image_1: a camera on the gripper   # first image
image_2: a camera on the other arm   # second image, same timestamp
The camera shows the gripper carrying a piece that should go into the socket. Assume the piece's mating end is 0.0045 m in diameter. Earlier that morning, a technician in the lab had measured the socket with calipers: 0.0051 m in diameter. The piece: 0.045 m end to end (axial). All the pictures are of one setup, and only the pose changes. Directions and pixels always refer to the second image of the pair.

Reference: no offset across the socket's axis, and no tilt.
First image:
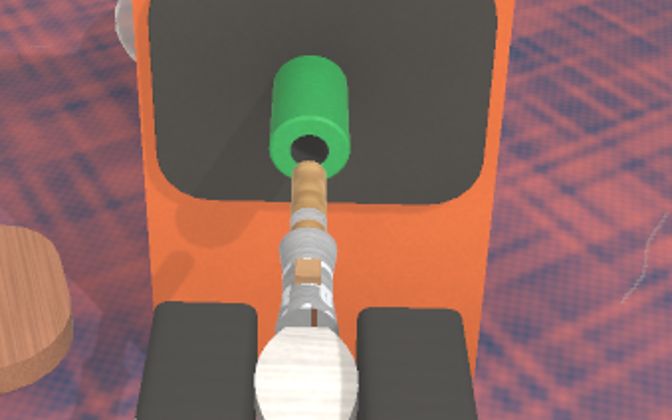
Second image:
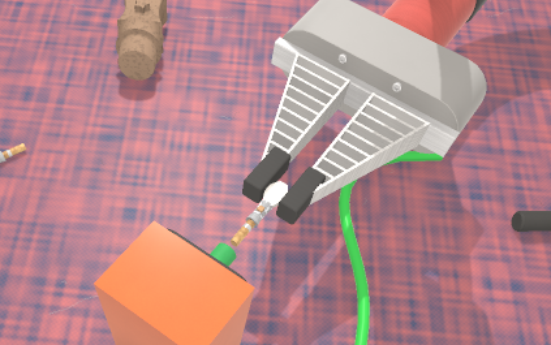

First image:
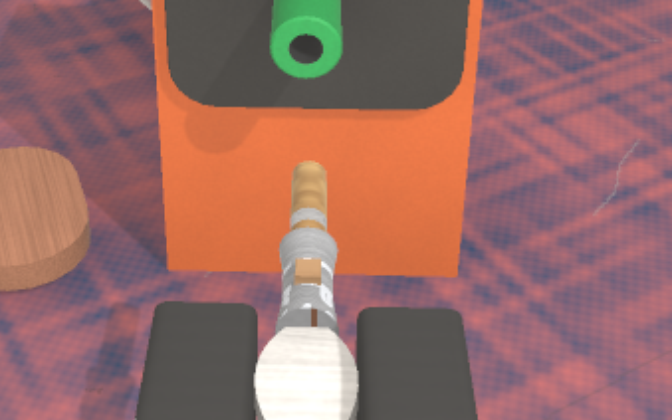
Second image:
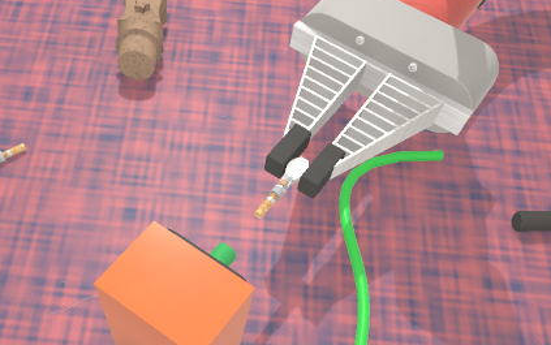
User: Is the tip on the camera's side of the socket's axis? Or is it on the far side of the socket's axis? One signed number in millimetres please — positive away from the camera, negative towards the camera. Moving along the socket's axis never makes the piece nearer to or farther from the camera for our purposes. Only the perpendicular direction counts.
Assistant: +2.8

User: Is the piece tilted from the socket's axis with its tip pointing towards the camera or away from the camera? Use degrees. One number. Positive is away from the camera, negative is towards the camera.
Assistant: 0.0

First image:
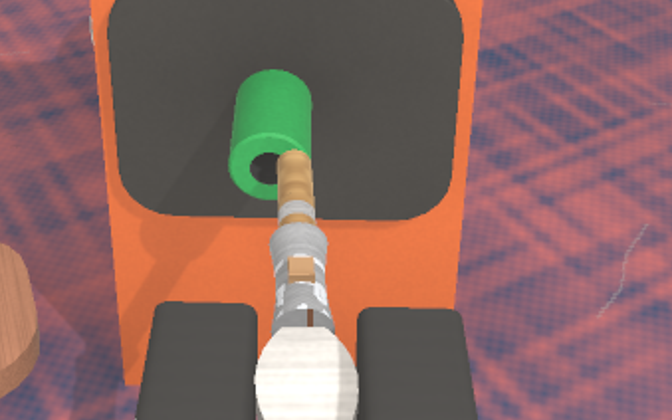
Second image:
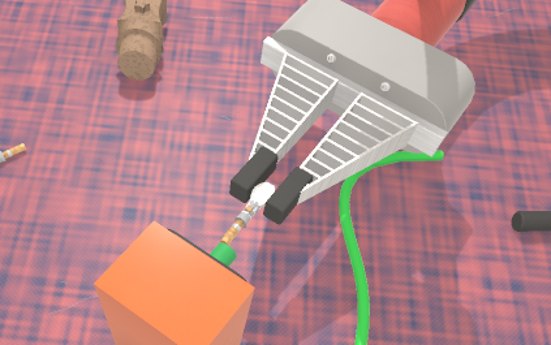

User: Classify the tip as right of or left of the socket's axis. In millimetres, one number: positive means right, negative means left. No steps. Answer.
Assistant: -3.6

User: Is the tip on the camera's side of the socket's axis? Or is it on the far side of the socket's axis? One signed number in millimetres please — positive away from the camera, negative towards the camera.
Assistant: -0.9

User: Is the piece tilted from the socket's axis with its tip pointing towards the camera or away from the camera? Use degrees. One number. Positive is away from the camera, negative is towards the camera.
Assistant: -4.2

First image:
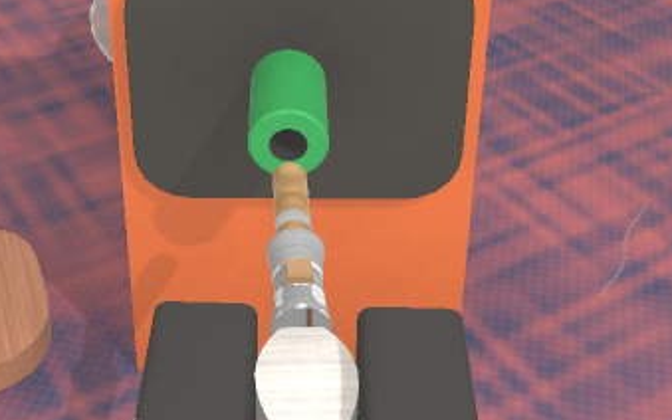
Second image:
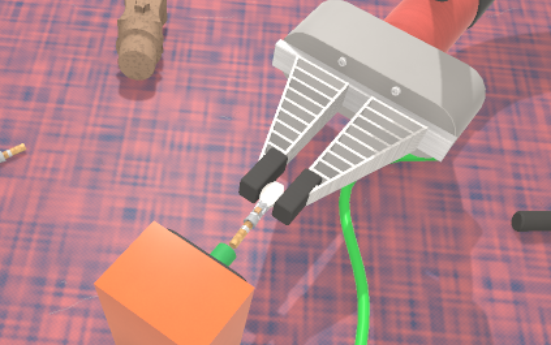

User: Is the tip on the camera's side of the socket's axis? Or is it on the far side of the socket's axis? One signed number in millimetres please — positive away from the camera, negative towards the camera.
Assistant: +1.6
